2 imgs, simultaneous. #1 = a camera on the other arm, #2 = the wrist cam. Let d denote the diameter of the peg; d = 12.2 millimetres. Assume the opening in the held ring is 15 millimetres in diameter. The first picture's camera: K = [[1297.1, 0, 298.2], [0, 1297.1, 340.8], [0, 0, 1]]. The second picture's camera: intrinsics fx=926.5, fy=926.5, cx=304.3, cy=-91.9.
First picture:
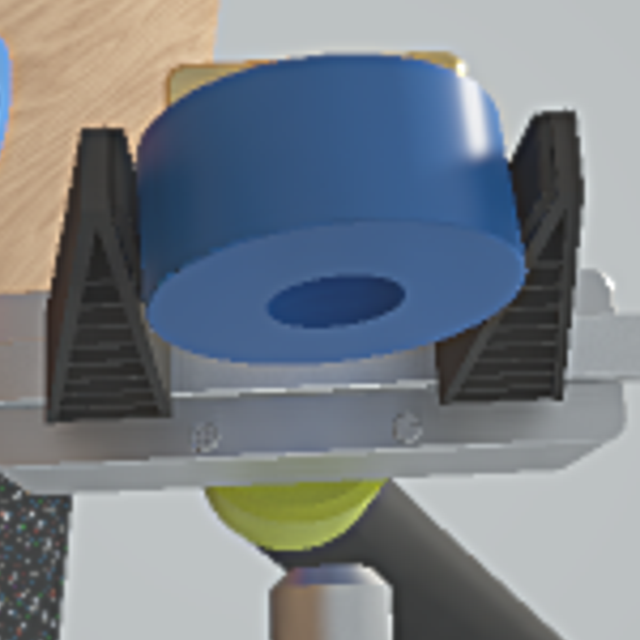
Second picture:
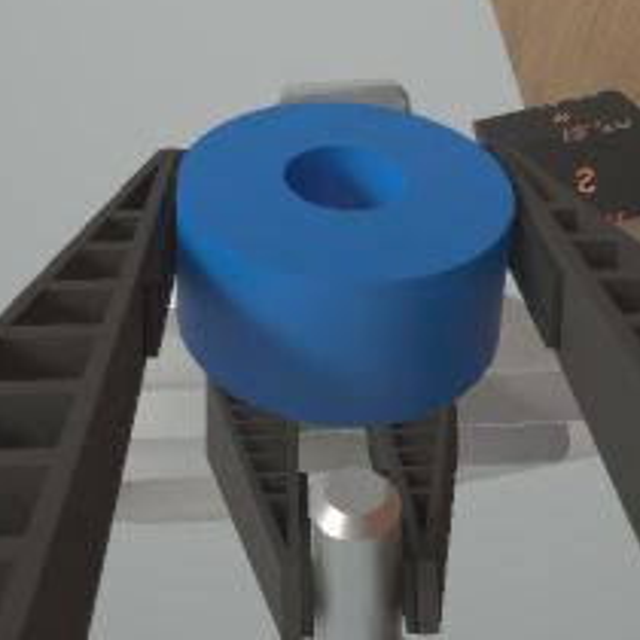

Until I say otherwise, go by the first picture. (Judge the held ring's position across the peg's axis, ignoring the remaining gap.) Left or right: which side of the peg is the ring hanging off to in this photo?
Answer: right

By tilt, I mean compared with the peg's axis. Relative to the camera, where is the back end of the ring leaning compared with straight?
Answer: Away from the camera

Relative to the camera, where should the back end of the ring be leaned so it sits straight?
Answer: Toward the camera

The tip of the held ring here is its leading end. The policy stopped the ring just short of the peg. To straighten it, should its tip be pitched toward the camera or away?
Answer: Its tip should be pitched away from the camera.

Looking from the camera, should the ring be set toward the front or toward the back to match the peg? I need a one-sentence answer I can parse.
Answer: It should be set toward the front.

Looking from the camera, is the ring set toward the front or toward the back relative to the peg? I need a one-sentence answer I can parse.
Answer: It is set toward the back.

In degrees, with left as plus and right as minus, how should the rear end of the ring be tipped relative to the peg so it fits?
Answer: -4°

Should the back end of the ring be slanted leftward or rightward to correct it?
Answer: It should be slanted rightward.

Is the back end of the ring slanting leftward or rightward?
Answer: It slants leftward.
